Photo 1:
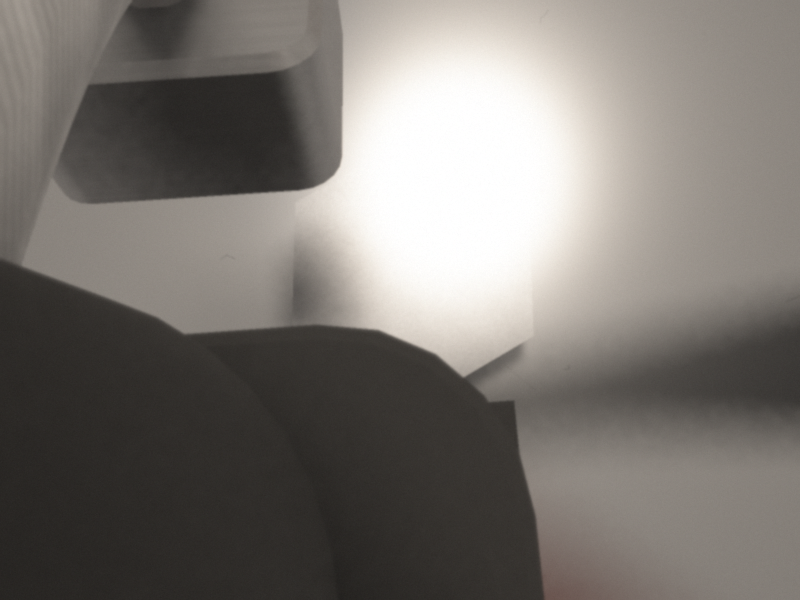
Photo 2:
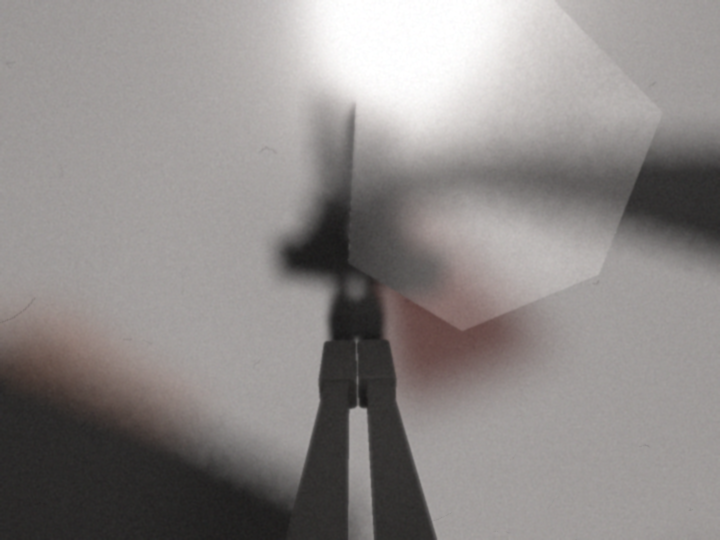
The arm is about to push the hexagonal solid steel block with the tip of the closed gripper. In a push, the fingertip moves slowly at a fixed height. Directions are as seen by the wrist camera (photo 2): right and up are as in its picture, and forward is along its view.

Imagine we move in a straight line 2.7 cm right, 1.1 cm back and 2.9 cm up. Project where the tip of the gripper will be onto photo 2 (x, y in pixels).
[456, 259]

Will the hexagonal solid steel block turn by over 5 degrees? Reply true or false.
true

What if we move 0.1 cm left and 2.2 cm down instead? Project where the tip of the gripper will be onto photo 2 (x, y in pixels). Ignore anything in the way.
[353, 425]

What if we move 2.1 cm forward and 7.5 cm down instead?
[357, 534]

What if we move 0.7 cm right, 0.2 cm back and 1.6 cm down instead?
[379, 409]

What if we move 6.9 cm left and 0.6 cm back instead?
[118, 359]

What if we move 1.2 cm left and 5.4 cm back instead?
[261, 469]

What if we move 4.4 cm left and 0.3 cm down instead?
[213, 365]

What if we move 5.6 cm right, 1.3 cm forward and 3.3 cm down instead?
[515, 439]
